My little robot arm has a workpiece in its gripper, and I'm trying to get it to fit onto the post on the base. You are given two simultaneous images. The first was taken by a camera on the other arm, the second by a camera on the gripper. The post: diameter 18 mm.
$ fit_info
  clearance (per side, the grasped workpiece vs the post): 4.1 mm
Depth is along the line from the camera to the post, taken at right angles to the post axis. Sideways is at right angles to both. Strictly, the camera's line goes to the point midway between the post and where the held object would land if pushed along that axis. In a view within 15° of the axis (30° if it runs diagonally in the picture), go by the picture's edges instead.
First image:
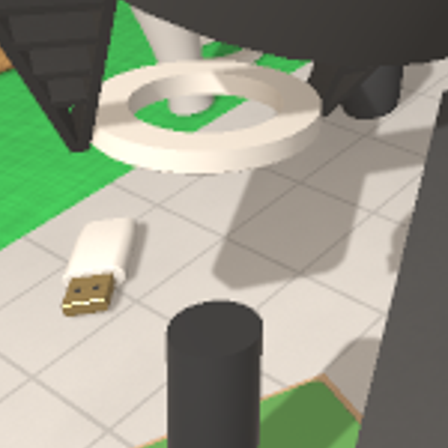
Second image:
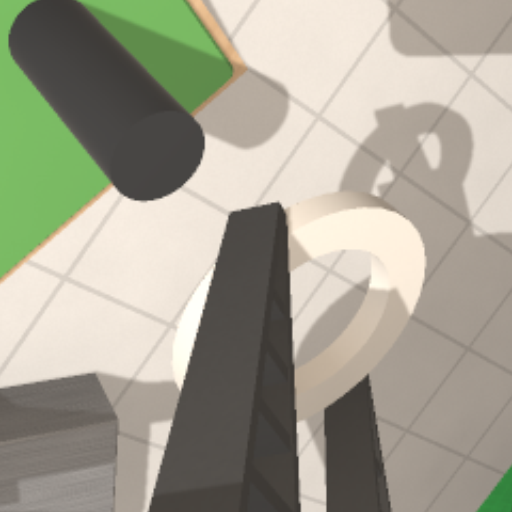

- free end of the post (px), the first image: [215, 327]
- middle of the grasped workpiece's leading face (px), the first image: [207, 123]
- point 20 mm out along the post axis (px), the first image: [216, 238]
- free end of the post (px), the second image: [158, 157]
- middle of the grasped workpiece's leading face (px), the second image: [296, 308]
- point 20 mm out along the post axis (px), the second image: [216, 222]
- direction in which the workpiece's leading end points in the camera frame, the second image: [-0.55, -0.54, 0.63]
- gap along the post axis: 4.39 cm
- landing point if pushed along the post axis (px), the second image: [155, 149]
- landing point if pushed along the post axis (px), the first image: [205, 329]

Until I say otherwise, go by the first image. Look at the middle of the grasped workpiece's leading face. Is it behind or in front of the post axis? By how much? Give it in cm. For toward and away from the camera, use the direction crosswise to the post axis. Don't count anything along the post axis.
0.03 cm in front

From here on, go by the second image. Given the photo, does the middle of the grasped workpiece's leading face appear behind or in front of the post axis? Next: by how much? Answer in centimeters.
0.18 cm in front

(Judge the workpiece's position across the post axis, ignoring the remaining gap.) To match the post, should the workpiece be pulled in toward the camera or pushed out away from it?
Pushed out
